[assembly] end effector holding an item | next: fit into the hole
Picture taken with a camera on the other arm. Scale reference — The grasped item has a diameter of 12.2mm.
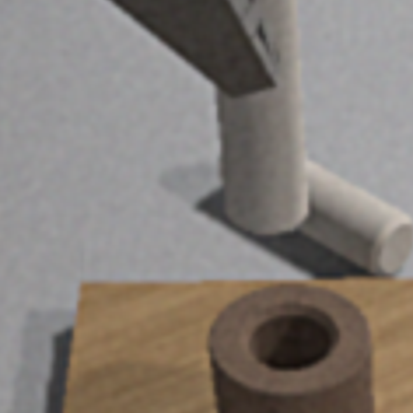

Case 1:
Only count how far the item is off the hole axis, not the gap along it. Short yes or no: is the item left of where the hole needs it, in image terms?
Yes
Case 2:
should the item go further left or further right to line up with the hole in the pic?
further right
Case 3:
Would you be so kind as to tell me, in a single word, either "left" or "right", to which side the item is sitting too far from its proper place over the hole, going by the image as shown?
left
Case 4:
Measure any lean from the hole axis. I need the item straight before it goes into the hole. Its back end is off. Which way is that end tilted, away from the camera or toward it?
Away from the camera.
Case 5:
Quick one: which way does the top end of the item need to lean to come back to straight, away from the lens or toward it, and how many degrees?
Toward the lens, 4°
